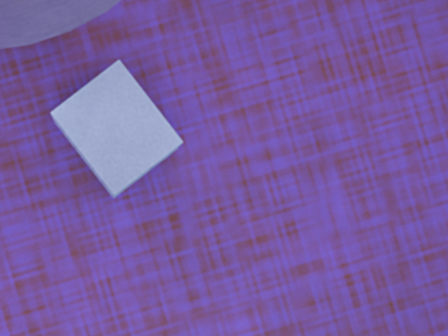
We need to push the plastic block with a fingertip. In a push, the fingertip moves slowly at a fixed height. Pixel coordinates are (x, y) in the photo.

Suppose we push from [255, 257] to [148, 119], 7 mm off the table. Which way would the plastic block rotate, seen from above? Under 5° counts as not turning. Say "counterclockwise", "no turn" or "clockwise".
counterclockwise
